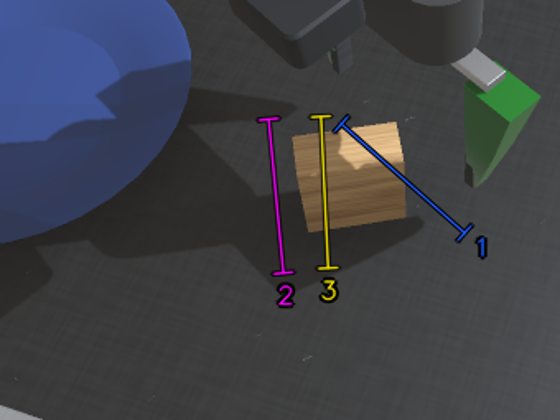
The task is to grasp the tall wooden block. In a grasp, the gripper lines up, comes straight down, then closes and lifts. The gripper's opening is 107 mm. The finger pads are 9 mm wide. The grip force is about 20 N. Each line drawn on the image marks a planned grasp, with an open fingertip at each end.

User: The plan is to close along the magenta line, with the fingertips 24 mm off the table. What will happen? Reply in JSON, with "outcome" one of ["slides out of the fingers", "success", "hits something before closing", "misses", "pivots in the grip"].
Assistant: {"outcome": "misses"}
